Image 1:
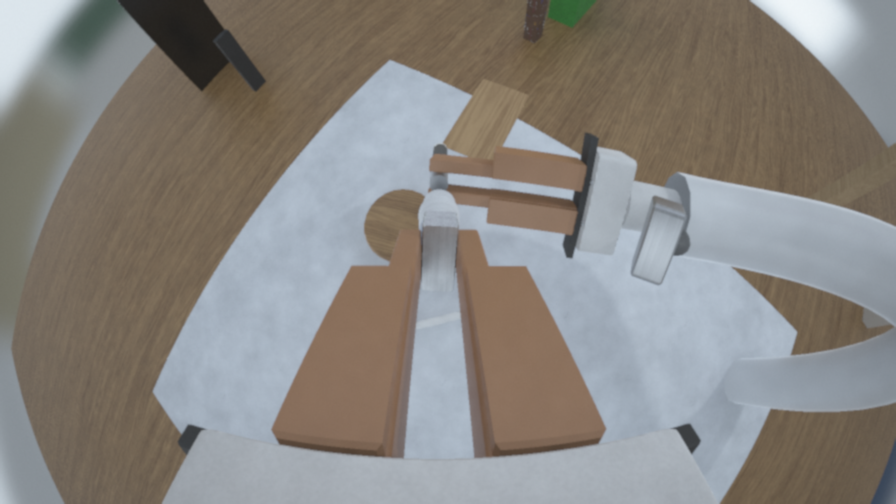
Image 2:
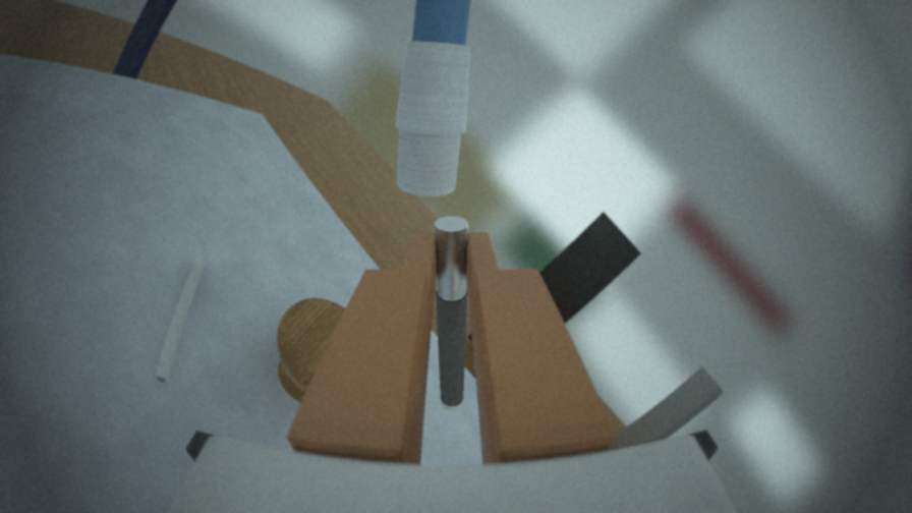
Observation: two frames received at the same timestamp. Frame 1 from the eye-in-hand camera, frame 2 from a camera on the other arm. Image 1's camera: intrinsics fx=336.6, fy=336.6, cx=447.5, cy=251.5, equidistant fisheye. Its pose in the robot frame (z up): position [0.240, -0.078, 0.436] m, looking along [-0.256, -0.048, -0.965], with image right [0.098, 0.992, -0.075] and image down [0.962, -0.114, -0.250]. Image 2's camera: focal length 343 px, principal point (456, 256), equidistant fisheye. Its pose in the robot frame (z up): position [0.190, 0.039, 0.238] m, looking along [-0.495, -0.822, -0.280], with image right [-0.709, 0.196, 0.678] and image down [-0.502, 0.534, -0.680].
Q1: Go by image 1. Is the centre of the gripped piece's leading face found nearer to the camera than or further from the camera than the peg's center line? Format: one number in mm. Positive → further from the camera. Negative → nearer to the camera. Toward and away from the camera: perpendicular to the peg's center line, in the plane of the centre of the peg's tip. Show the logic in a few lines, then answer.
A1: Image 1: leading end at (439, 205), peg at (438, 184)
Image 2: leading end at (426, 185), peg at (451, 223)
Let g be the gap along the axis, d the offset away from image 1's camera, and s the offset to the right in image 1
s ≈ 0.9 mm
In image 1 it looks 15.2 mm out along the axis: 0.29 g + 0.96 d - 0.01 s = 15.2
In image 2 it looks 15.6 mm out along the axis: 0.89 g - 0.01 d - 0.46 s = 15.6
Solving: g = 18.1 mm, d = 10.4 mm
=> 10.4

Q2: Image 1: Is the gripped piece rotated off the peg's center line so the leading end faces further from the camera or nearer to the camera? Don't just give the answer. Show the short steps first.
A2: Leading end at (439, 205)
50 mm back along its center line: (439, 227)
If it were straight, that would be at (438, 235)
The difference has a component of 7.6 px nearer to the camera
At about 1.55 px/mm, that's 7.6 / 1.55 = 4.9 mm
Its tail end leans asin(4.9 / 50) = 6° that way, so its leading end points further from the camera
=> Further
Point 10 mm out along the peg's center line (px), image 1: (438, 188)
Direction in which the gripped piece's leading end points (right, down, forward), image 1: [-0.02, -0.39, 0.92]
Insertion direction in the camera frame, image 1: [-0.01, -0.48, 0.88]
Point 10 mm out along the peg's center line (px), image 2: (451, 202)
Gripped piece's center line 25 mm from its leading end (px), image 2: (431, 125)
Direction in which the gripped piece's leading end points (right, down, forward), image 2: [-0.10, 0.83, 0.54]
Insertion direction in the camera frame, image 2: [-0.01, 0.84, 0.54]
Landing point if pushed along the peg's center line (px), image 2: (427, 224)
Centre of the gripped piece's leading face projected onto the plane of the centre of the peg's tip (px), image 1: (439, 197)

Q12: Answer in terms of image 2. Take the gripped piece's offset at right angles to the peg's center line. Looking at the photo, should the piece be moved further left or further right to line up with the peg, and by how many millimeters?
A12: Further right, 10.3 mm

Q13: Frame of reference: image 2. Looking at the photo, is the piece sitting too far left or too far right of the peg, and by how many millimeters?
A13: Too far left, 10.3 mm
